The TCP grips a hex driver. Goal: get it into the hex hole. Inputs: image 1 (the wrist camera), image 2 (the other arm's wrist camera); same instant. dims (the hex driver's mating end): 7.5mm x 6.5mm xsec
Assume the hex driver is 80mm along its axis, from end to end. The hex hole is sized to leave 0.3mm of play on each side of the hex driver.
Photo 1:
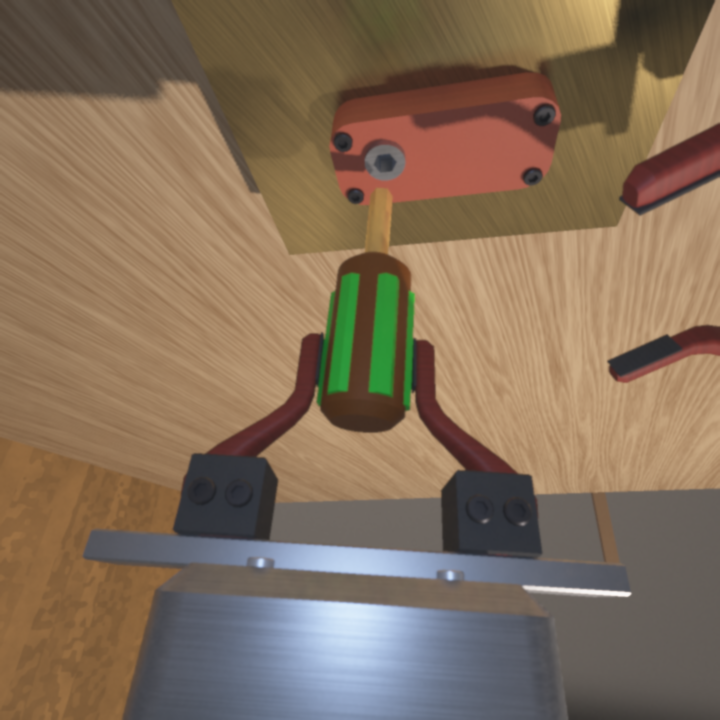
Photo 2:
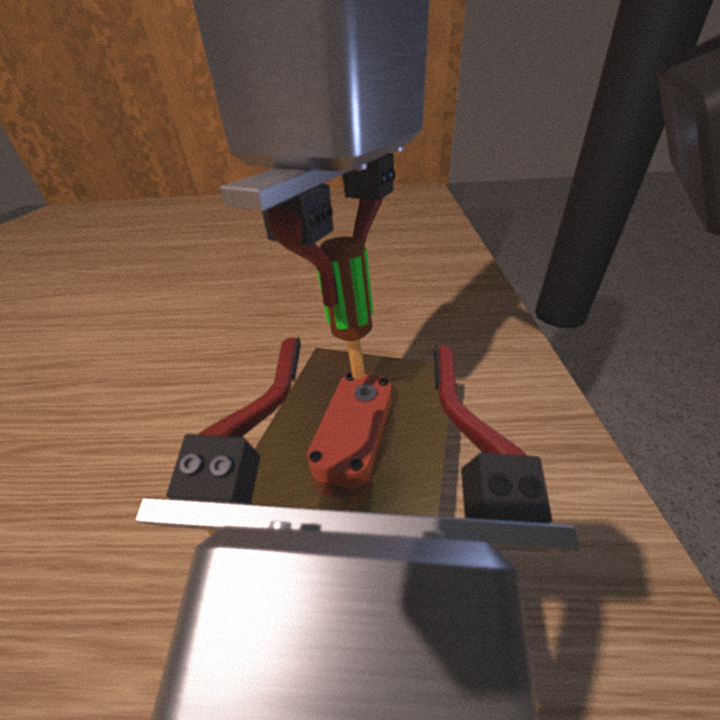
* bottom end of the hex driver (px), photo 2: (358, 376)
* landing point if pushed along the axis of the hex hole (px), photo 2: (359, 389)
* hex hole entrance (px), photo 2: (365, 391)
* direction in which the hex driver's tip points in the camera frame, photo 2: [0.11, 0.80, 0.58]
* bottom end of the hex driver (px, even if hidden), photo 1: (381, 194)
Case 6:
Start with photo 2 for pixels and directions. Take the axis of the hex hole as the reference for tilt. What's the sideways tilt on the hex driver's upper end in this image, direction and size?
Left, 3°
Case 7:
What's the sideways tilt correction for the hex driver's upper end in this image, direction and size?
Right, 3°
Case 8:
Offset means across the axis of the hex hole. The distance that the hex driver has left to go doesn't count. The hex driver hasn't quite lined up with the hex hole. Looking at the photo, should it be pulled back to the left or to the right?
It should be pulled back to the right.
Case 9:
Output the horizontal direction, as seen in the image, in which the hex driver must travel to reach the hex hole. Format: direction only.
right
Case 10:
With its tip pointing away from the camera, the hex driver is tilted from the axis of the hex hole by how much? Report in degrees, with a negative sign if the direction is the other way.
-4
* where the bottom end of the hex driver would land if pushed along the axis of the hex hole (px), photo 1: (382, 173)
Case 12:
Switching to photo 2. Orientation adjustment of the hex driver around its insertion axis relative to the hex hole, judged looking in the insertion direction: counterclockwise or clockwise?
counterclockwise
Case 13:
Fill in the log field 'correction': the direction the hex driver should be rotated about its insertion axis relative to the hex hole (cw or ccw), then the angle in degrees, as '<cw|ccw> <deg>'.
ccw 12
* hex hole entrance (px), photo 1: (385, 163)
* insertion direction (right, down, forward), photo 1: [0.06, -0.87, 0.48]
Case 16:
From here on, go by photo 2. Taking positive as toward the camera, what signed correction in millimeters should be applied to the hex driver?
+2.5 mm
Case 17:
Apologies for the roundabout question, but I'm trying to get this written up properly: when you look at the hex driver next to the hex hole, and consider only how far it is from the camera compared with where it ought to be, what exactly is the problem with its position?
It's too far from the camera
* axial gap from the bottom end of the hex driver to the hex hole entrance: 10.6 mm
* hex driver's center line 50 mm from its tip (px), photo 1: (370, 323)
